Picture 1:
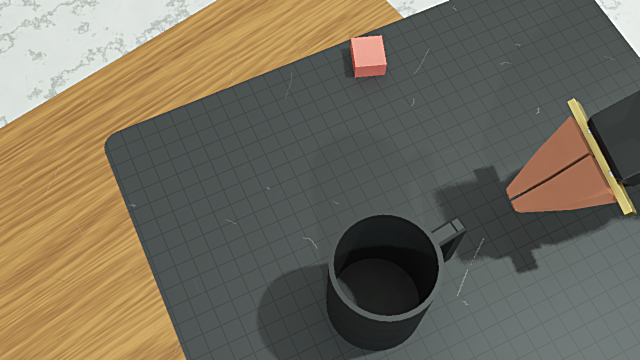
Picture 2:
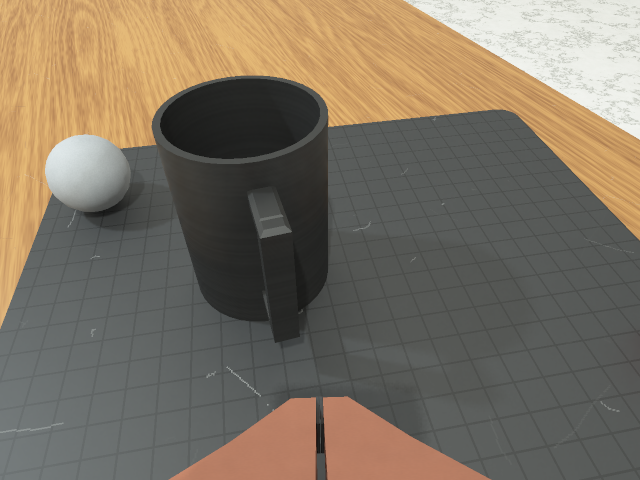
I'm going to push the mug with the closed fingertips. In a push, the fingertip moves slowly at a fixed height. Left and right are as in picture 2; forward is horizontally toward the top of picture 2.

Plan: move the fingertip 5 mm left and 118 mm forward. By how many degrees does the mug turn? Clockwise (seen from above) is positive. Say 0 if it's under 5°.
-30

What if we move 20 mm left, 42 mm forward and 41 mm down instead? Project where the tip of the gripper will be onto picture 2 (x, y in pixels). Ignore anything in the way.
(277, 363)

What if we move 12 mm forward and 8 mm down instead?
(319, 388)
